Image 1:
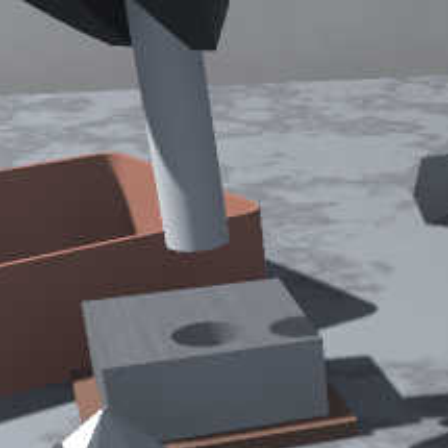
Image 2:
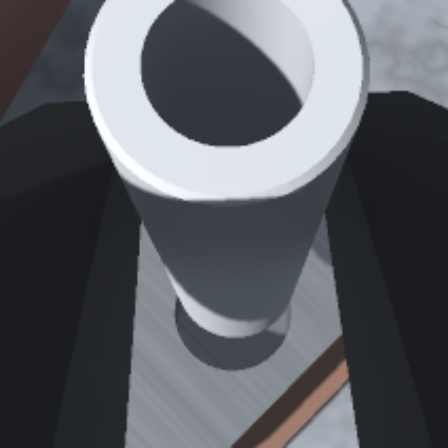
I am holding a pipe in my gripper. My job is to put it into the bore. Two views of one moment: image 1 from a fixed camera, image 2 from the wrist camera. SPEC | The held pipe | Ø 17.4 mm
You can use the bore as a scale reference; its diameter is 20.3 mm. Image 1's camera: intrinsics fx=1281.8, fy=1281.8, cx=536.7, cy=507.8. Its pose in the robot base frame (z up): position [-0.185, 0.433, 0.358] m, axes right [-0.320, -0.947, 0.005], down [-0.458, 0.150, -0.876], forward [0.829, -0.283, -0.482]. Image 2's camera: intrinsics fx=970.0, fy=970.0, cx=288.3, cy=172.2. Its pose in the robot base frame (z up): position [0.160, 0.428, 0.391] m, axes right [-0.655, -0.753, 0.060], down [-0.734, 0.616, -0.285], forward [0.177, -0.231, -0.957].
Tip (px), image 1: [198, 241]
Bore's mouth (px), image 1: [207, 334]
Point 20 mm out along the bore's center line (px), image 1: [198, 267]
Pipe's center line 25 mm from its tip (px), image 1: [183, 152]
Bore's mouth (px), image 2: [233, 311]
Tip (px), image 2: [235, 277]
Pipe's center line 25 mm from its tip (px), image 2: [234, 247]
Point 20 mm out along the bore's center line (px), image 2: [234, 292]
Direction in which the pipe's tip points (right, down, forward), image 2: [-0.05, 0.25, 0.97]
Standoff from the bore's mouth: 27 mm
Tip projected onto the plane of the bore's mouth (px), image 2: [234, 306]
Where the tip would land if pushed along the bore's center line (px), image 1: [209, 333]
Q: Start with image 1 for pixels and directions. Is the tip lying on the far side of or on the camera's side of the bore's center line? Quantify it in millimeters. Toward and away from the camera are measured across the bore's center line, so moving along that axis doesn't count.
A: 1 mm to the far side
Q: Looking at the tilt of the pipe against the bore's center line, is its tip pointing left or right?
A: Right
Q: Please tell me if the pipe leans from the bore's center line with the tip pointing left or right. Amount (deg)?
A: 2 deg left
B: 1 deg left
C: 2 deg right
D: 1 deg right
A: C
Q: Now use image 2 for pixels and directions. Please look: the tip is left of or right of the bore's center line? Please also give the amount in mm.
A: 0 mm
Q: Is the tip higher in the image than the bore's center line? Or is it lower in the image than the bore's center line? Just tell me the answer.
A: Higher
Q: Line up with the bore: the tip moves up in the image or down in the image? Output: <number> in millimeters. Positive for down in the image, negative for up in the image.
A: 1
